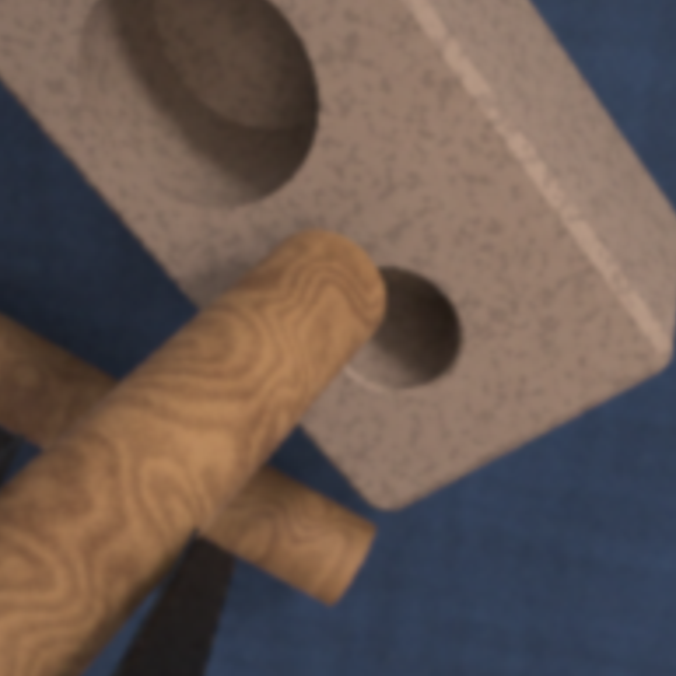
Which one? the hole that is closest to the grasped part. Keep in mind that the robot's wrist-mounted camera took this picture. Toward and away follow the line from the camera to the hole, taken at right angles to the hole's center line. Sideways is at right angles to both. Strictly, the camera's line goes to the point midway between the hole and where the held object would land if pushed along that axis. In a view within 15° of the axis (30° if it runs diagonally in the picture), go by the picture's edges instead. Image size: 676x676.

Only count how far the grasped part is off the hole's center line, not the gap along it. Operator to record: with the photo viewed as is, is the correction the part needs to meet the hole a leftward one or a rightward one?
Rightward
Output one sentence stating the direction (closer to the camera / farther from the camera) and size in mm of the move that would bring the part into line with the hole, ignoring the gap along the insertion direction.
Move it 6 mm farther from the camera.
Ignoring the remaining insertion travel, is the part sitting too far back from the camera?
No.
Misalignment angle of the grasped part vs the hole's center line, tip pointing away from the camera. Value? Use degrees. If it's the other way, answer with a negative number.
1
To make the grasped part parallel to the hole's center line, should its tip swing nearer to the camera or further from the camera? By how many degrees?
Nearer, 1°
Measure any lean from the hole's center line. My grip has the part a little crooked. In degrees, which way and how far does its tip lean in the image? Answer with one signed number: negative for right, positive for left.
-8°
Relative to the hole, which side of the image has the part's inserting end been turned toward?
Right
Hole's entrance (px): (392, 332)
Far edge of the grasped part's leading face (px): (300, 339)
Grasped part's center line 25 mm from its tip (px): (242, 374)
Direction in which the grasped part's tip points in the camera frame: [0.29, -0.49, 0.82]
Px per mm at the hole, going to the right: 7.3
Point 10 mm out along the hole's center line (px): (375, 368)
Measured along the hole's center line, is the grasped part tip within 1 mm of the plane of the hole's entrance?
No
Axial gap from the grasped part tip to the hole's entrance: 9 mm
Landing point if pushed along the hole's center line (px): (341, 260)
